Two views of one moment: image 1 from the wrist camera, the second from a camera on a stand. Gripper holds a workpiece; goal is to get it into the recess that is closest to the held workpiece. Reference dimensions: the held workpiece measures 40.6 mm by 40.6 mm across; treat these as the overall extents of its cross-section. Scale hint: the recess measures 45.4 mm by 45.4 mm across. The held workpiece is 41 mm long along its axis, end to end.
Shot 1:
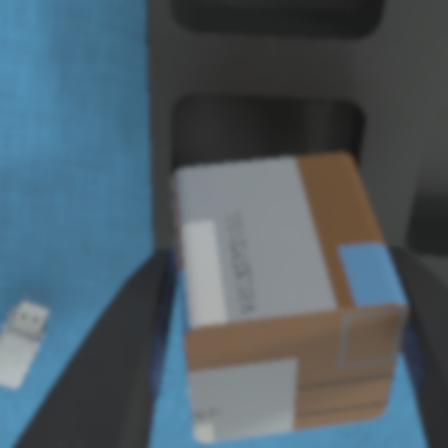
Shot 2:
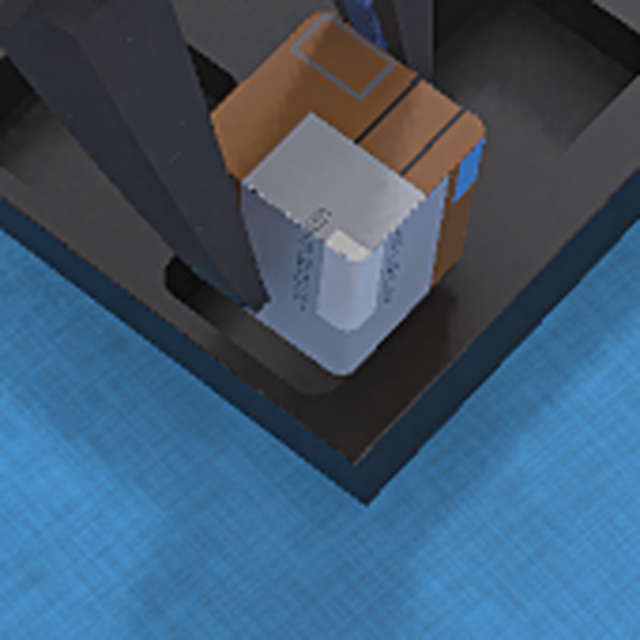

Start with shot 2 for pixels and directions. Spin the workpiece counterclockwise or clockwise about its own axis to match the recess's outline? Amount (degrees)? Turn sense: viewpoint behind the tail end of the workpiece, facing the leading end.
4° clockwise
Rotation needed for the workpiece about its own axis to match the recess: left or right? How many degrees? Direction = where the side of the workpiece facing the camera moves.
4° left
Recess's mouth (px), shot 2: (310, 264)
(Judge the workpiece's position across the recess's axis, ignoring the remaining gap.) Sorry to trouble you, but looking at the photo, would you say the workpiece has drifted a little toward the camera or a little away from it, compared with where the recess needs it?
toward
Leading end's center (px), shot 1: (262, 224)
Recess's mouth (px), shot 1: (264, 178)
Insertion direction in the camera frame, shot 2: [0.03, 0.37, 0.93]
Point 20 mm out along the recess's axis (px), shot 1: (265, 230)
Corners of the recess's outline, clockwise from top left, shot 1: (170, 91), (370, 100), (345, 253), (171, 246)
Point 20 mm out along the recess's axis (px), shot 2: (296, 209)
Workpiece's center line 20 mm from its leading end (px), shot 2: (332, 197)
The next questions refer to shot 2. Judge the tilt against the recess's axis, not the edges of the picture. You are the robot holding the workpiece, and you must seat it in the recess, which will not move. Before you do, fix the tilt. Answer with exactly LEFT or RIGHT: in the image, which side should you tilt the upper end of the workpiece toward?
LEFT
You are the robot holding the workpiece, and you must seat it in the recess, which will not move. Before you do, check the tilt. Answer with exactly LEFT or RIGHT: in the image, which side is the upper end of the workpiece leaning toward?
RIGHT
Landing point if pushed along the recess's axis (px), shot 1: (262, 198)
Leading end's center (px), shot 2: (325, 254)
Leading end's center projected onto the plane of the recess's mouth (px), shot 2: (332, 281)
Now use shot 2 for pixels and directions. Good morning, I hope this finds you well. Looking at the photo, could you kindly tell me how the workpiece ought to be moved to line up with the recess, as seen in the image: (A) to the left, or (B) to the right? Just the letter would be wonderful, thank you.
A
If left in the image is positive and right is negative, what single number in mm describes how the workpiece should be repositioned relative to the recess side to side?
+3.3 mm
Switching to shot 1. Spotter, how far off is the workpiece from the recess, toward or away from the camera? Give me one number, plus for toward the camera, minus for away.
-6.0 mm
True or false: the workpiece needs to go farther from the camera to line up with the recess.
False
